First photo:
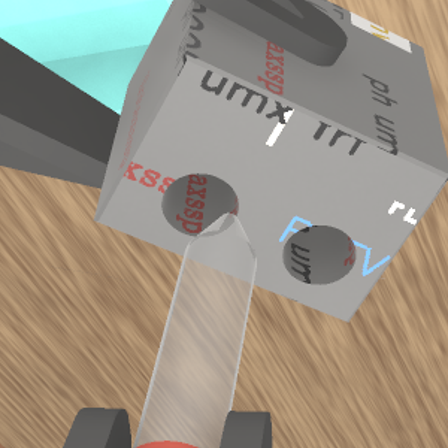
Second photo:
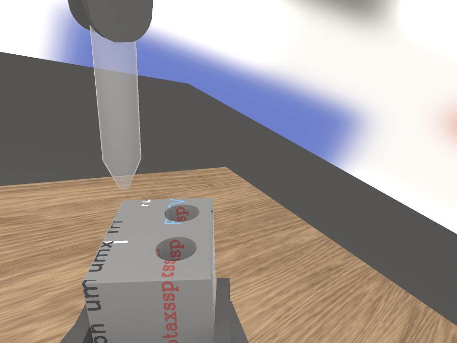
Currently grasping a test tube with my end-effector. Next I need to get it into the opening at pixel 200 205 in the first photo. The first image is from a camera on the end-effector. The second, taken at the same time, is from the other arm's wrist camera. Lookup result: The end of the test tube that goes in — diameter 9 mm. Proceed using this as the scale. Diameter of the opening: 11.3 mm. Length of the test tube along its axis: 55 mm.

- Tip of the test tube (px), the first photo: [229, 220]
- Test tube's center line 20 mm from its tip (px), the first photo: [206, 325]
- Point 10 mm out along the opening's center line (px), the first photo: [195, 246]
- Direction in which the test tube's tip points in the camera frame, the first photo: [0.01, -0.53, 0.85]
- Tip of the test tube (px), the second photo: [124, 188]
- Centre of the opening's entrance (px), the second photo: [176, 248]
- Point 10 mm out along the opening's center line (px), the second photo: [173, 216]
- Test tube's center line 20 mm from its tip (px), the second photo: [118, 111]
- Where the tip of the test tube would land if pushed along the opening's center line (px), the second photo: [132, 250]
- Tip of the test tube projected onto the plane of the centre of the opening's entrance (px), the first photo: [235, 145]
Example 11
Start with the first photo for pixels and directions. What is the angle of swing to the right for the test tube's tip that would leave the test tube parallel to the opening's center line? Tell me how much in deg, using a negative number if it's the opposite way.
-4.8
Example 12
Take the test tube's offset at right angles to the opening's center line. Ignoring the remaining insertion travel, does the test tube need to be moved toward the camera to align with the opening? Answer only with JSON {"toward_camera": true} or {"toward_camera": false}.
{"toward_camera": false}
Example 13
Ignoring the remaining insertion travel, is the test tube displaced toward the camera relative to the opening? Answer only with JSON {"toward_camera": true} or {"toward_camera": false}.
{"toward_camera": true}
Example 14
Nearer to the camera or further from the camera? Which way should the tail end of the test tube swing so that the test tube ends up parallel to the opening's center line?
Nearer
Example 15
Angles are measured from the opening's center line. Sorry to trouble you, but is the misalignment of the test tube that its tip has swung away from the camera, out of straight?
No
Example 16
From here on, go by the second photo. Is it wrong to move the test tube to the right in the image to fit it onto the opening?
No
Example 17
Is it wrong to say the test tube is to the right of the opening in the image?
Yes
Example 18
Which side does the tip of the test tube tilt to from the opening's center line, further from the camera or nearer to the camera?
Further
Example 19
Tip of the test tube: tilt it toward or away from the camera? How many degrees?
Toward, 4.3°
